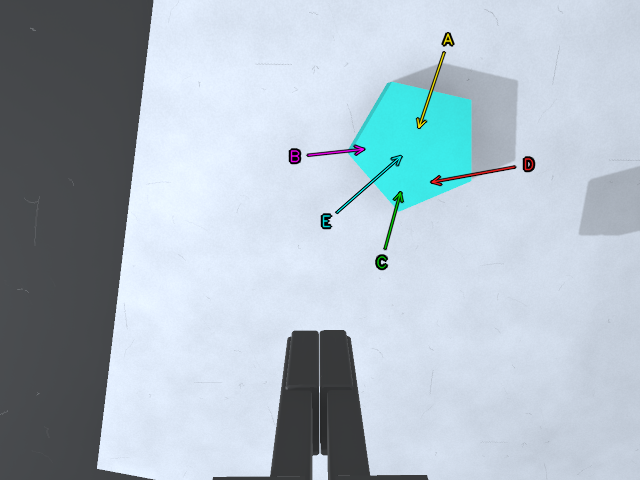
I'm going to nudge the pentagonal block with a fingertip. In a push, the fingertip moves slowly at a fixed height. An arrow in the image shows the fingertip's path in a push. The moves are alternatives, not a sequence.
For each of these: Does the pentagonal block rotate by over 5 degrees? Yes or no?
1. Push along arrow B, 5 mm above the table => No
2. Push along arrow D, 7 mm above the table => Yes
